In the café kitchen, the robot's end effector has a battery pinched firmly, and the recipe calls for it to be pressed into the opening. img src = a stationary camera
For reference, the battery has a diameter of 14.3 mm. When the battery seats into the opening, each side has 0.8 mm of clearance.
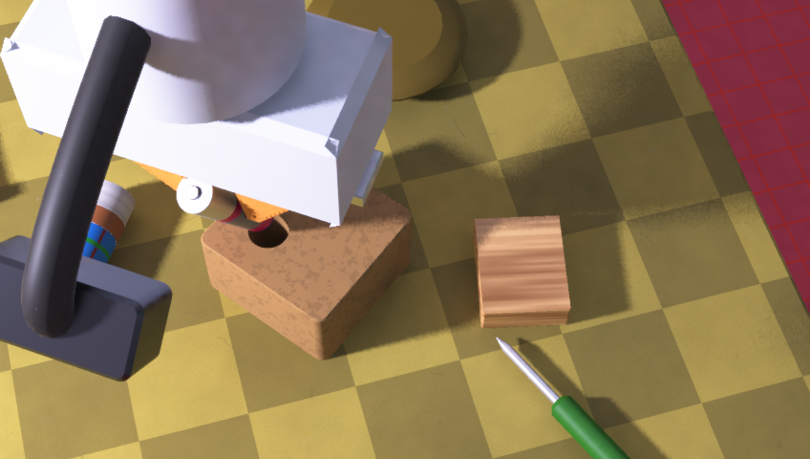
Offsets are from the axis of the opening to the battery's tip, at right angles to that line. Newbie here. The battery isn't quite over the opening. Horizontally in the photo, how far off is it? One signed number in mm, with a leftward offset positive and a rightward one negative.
+2.9 mm
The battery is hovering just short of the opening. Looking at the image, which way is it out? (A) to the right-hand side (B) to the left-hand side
B
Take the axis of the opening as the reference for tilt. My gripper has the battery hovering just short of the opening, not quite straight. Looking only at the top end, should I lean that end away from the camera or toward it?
Away from the camera.
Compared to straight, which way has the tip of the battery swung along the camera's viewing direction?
Away from the camera
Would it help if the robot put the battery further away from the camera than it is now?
No
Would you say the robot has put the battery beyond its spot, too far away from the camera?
Yes
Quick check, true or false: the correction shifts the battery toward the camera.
True
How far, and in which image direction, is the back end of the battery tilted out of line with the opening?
24.6° to the left
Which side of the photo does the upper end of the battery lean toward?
The left.
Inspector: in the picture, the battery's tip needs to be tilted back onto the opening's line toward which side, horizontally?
Left
